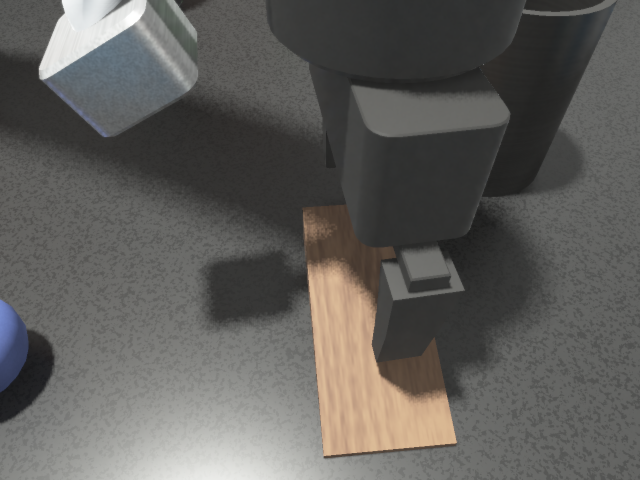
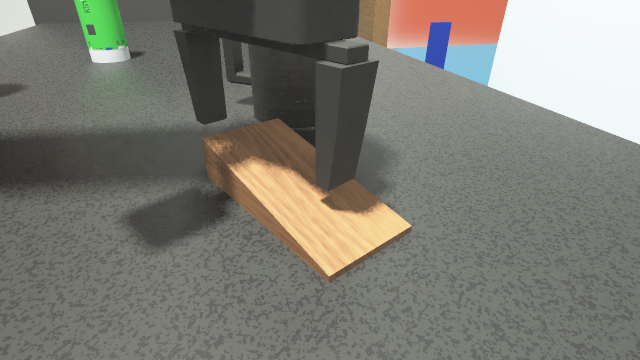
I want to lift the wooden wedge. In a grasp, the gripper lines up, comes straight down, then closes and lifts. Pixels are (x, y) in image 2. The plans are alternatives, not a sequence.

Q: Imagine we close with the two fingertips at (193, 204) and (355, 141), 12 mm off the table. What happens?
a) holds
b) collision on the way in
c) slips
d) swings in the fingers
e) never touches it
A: a

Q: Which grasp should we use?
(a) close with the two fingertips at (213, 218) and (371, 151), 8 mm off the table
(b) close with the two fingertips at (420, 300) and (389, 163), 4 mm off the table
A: (a)

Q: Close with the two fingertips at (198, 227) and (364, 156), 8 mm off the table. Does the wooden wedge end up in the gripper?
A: Yes.
